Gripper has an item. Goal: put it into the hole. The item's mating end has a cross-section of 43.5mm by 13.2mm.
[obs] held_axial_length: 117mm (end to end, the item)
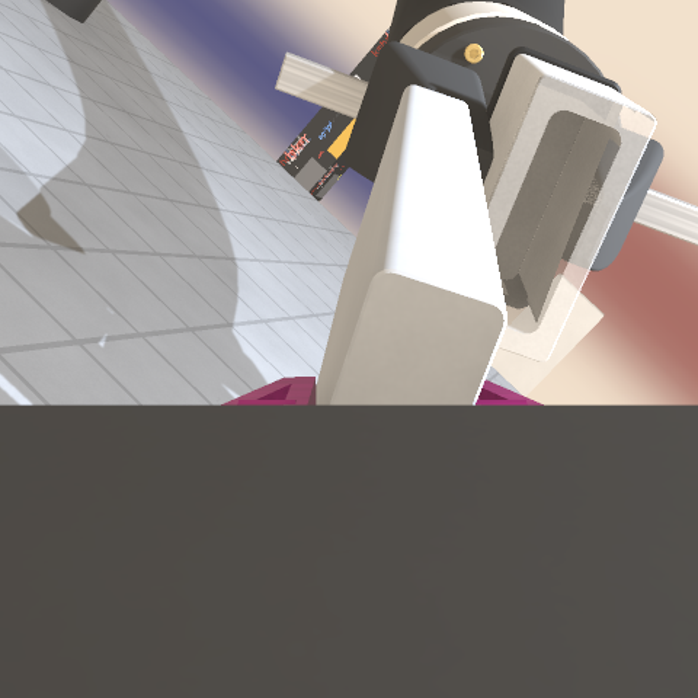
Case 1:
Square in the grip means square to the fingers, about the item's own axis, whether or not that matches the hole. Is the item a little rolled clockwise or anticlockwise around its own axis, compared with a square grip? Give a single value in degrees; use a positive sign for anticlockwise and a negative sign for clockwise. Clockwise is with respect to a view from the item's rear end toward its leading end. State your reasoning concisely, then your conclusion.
Across its leading end, its midline runs from (372, 188) to (434, 208)
Square in the fingers, that would run from (370, 198) to (436, 198)
So it's rolled about 18° clockwise
So: -18

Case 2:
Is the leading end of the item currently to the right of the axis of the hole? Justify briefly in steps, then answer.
Leading end at (403, 198), hole at (544, 226)
Gap along the axis ≈ 0.9 mm
Pushed straight in, it lands at (403, 197)
Its miss has a component of 141.7 px to the left
Scale that way ≈ 4.94 px/mm
Offset = 141.7 / 4.94 = 28.7 mm
So: No

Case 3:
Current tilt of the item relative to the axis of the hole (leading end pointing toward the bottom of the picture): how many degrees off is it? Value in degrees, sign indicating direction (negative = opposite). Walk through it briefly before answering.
Leading end at (403, 198)
50 mm back along its center line: (395, 275)
If it were straight, that would be at (409, 271)
The difference has a component of 4.1 px toward the bottom of the picture
At about 6.12 px/mm, that's 4.1 / 6.12 = 0.7 mm
Its rear end leans asin(0.7 / 50) = 1° that way, so its leading end points toward the top of the picture
So: -1

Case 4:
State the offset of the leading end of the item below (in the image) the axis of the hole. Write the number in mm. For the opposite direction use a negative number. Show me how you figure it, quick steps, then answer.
Leading end at (403, 198), hole at (544, 226)
Gap along the axis ≈ 0.9 mm
Pushed straight in, it lands at (403, 197)
Its miss has a component of 29.2 px toward the top of the picture
Scale that way ≈ 4.87 px/mm
Offset = 29.2 / 4.87 = 6.0 mm
So: -6.0

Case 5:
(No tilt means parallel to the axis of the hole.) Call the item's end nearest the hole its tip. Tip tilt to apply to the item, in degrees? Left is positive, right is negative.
+3°

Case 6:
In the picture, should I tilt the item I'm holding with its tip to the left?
Yes

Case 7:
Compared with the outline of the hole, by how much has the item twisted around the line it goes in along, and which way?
Anticlockwise, 2°.

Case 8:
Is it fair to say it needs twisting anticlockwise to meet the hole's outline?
No

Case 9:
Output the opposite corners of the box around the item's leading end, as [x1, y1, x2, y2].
[340, 81, 471, 305]

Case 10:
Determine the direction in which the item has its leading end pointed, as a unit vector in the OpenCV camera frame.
[0.04, -0.40, 0.91]

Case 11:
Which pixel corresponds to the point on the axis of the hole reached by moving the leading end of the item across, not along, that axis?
(544, 227)

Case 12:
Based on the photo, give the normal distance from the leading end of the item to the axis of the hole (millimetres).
29.3
